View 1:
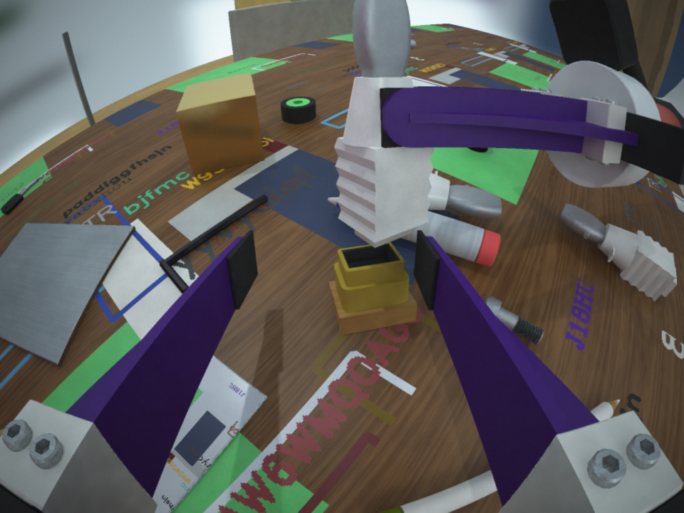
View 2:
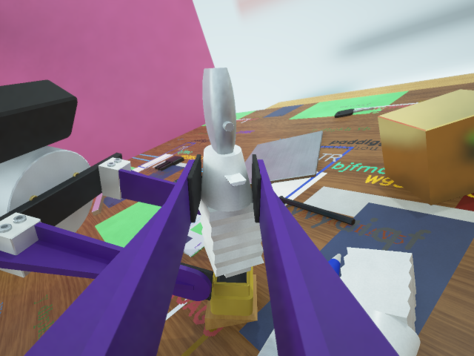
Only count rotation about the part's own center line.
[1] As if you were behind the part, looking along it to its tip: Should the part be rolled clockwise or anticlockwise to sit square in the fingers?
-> clockwise
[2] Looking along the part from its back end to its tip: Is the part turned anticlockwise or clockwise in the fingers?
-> anticlockwise
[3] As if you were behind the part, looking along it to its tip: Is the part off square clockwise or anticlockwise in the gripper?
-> anticlockwise
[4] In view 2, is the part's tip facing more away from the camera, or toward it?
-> away
